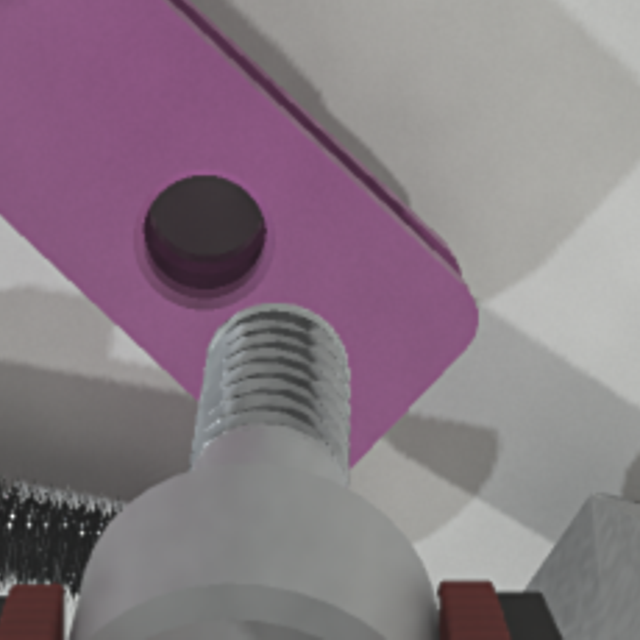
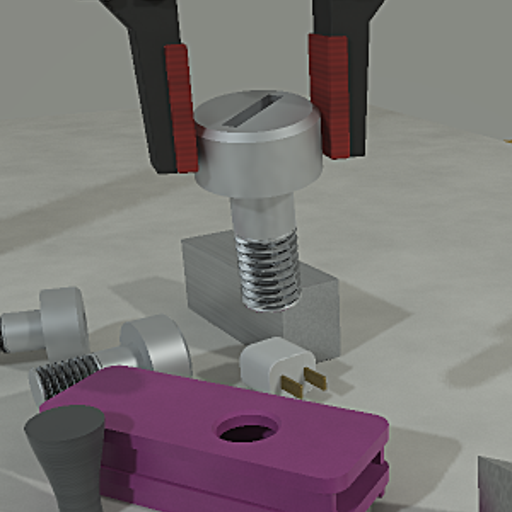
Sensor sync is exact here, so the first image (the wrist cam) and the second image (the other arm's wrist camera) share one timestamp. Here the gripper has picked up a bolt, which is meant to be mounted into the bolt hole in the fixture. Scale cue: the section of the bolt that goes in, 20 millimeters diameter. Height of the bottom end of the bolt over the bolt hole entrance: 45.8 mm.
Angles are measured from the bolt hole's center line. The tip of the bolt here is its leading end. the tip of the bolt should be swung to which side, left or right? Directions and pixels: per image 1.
left
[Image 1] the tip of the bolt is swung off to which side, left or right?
right
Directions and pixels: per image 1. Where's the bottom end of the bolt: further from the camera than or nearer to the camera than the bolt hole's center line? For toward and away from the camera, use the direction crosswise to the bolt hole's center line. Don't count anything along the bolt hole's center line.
further
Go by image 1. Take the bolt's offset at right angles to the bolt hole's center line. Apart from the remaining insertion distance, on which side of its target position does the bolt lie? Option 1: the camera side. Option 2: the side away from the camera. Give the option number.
2
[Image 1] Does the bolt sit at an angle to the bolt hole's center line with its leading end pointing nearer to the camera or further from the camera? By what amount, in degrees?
11° nearer
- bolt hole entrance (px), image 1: (204, 239)
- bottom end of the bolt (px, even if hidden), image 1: (278, 363)
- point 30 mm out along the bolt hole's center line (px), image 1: (198, 308)
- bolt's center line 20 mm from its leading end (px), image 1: (270, 462)
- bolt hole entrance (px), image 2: (246, 425)
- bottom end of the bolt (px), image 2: (271, 298)
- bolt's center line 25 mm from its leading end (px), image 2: (264, 229)
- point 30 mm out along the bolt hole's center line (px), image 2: (240, 346)
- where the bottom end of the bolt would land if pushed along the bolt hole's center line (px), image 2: (279, 421)
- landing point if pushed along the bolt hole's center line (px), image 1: (270, 247)
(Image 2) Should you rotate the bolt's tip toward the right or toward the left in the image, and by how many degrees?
Toward the left, 2°
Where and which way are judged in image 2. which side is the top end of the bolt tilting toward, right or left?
left
